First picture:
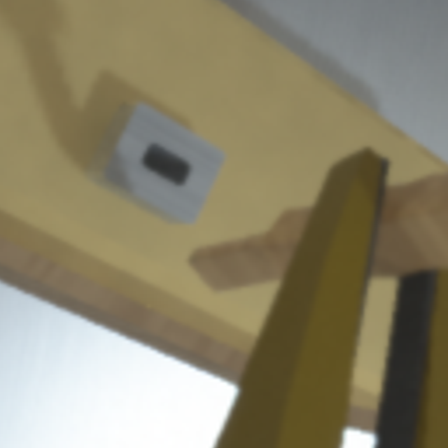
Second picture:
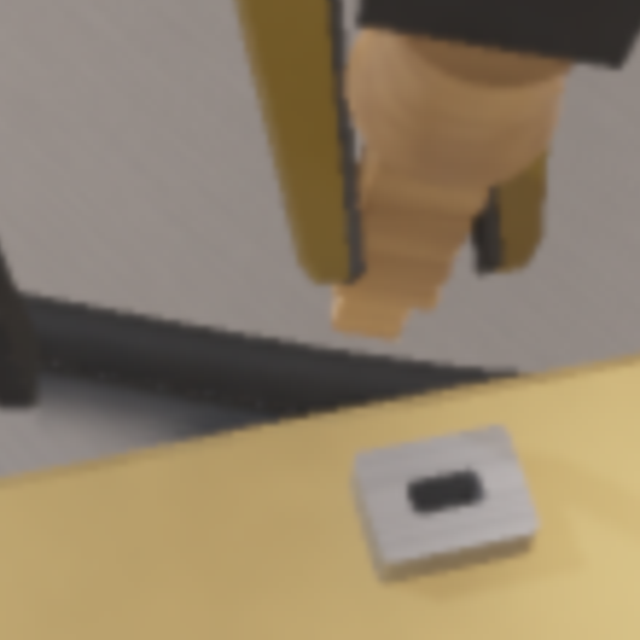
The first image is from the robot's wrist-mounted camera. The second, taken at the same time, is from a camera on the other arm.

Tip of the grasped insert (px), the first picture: x=206, y=270
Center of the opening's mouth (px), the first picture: x=167, y=164
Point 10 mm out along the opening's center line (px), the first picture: x=216, y=164
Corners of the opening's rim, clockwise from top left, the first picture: x=151, y=140, x=193, y=165, x=182, y=188, x=139, y=164
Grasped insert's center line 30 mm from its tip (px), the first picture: x=420, y=224
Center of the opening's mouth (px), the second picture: x=446, y=492
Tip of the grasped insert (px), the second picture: x=365, y=322
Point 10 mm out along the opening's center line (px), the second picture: x=464, y=430
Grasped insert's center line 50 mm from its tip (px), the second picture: x=478, y=25
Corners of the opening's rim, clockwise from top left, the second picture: x=403, y=482, x=477, y=467, x=488, y=501, x=414, y=517
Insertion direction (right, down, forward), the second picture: [-0.10, 0.45, 0.89]
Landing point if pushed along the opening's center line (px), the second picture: x=353, y=385
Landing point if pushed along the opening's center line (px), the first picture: x=158, y=266
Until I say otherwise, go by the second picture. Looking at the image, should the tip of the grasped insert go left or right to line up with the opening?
Right
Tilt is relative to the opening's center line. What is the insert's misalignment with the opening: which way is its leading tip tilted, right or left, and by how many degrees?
Left, 3.9 degrees
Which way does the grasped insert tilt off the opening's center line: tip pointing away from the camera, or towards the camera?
Away
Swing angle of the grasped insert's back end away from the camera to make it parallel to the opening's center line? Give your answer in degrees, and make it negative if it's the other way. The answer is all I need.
12.7
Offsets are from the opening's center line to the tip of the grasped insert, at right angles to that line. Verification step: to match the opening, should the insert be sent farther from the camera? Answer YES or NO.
NO
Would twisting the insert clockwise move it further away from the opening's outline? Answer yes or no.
Yes
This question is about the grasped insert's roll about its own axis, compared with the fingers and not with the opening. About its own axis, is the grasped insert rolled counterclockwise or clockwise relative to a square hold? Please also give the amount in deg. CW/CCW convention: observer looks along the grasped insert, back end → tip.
Clockwise, 13.6°
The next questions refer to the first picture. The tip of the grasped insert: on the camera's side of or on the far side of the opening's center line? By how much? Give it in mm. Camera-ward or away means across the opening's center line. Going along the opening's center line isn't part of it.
Camera's side, 0.2 mm
